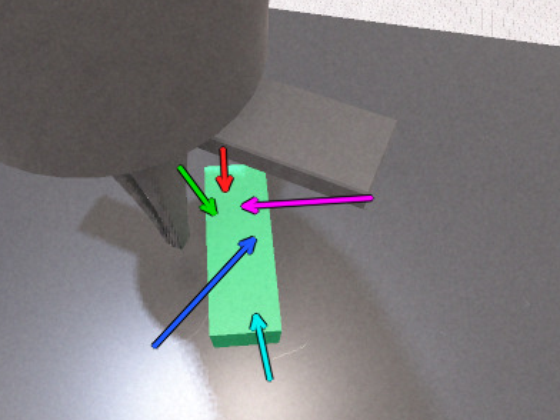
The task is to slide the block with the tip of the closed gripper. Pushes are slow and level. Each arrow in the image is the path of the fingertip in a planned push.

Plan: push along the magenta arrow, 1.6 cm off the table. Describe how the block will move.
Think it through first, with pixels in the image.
The push goes from (370, 197) to (244, 206).
In the image, it goes mostly left.
The center of mass is at (240, 251). Projected to the push's height, it's at (239, 246).
The push's line passes above the center of mass.
Pushing left, above the center of mass, turns it counterclockwise.
Answer: It slides, and turns counterclockwise by about 20° (seen from above).
